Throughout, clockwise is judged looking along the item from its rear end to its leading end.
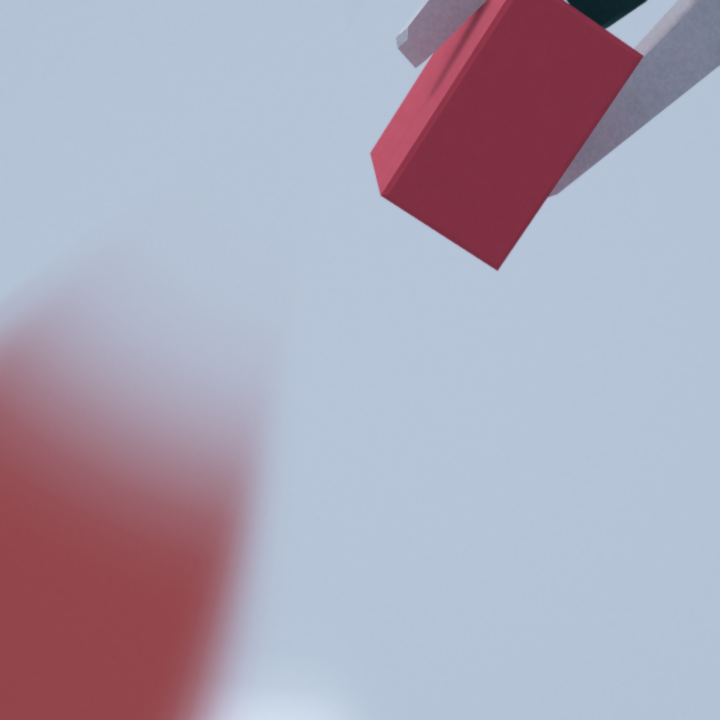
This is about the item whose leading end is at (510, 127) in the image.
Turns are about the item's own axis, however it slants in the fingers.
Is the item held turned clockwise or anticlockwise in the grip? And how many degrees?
Clockwise, 14°
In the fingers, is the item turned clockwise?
Yes
